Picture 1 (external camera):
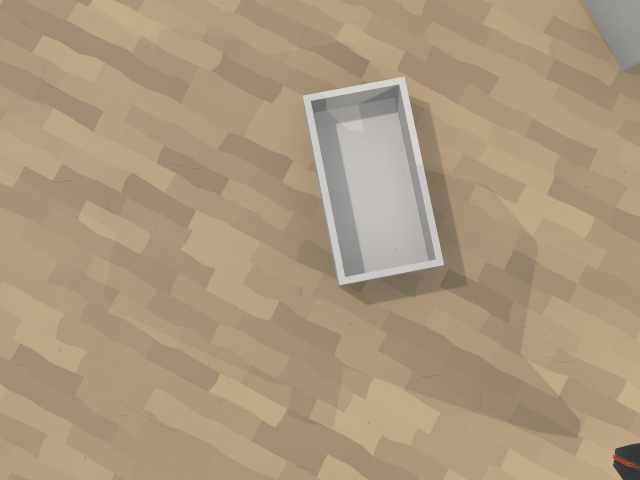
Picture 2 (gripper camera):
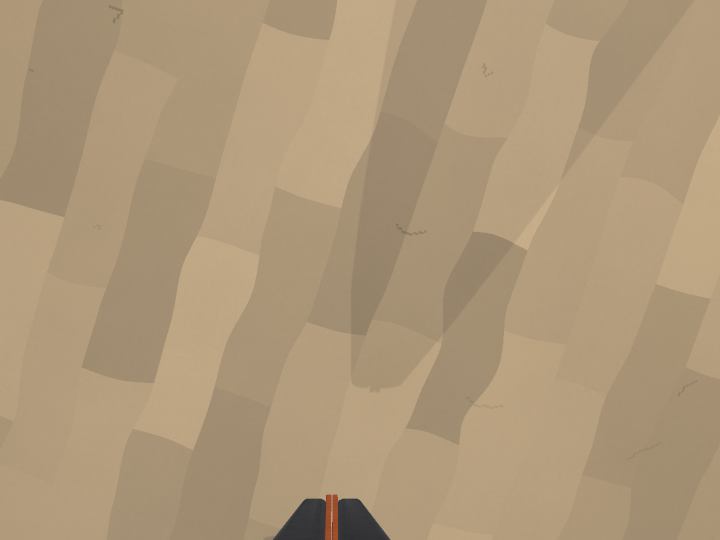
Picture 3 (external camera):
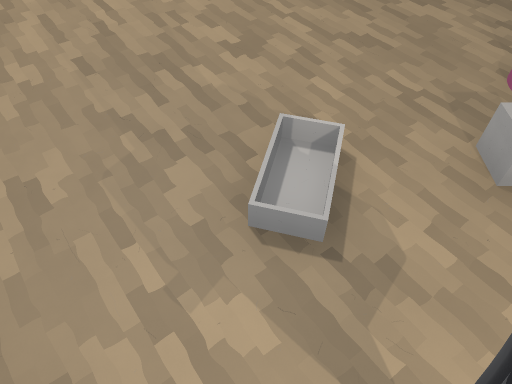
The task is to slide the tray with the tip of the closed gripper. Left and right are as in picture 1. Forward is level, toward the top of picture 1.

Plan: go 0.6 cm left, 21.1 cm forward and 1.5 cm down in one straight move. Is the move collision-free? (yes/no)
yes
